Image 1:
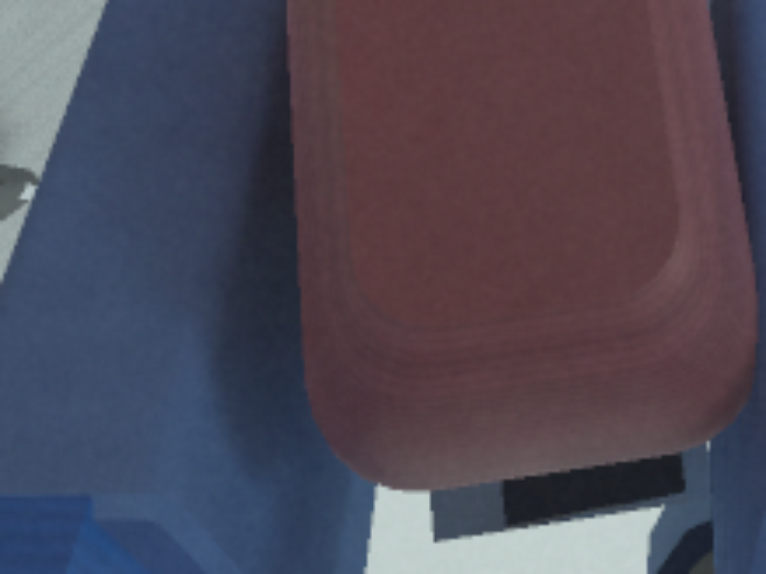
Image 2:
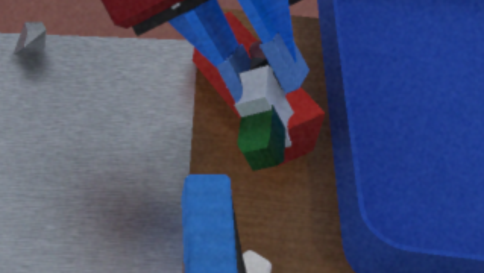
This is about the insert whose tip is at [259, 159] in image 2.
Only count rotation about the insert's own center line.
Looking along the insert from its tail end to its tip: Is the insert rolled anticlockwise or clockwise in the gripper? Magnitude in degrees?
8 degrees anticlockwise
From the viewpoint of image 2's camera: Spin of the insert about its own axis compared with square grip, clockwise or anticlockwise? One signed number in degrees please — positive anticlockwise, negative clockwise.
-8
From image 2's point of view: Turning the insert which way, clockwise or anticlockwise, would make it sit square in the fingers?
anticlockwise
